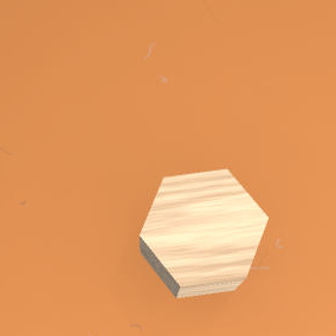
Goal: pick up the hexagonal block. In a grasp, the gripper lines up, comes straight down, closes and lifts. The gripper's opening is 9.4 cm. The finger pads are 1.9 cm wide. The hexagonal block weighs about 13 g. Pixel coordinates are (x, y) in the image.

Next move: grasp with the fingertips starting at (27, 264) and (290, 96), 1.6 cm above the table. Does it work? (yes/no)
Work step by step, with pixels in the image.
Way in: clear.
The fingers overlap it by 0.9 cm from their tips.
They meet a corner or a slope.
That's too steep for friction to hold.
Answer: no
